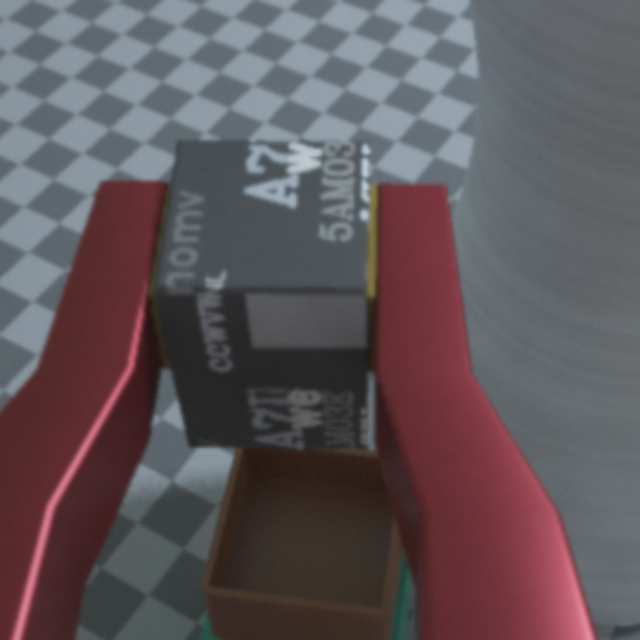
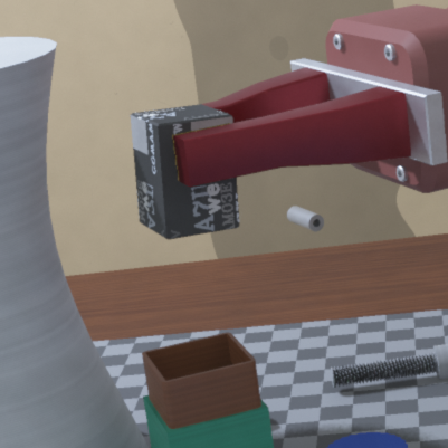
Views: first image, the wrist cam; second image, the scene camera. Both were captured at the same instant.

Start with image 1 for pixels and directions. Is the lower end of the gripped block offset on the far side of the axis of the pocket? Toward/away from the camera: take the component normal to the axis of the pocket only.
No
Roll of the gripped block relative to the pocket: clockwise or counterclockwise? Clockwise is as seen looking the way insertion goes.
Counterclockwise
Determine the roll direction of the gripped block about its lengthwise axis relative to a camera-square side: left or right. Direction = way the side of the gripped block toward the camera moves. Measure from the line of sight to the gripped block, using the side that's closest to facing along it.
Left
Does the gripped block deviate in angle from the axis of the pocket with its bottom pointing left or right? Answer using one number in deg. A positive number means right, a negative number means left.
1
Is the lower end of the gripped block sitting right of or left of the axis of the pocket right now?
Left
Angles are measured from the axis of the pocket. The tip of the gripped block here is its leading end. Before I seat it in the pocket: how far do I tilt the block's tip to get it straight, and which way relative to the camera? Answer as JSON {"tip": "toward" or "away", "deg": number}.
{"tip": "toward", "deg": 4}
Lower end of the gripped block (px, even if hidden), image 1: (283, 375)
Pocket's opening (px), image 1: (309, 520)
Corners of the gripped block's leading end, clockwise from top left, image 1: (210, 309), (366, 311), (363, 447), (194, 446)
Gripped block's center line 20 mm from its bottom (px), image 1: (274, 286)
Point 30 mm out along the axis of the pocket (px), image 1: (301, 412)
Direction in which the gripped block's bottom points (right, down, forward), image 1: [0.00, 0.64, 0.77]
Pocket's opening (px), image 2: (197, 356)
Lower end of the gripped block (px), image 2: (189, 226)
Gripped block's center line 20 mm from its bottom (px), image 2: (184, 161)
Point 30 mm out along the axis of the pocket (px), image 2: (184, 265)
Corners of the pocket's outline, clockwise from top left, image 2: (145, 352), (227, 333), (251, 360), (165, 380)
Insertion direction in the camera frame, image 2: [0.10, 0.95, 0.30]
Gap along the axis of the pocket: 42.5 mm
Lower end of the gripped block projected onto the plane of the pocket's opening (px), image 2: (208, 355)
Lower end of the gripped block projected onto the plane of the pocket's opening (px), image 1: (297, 535)
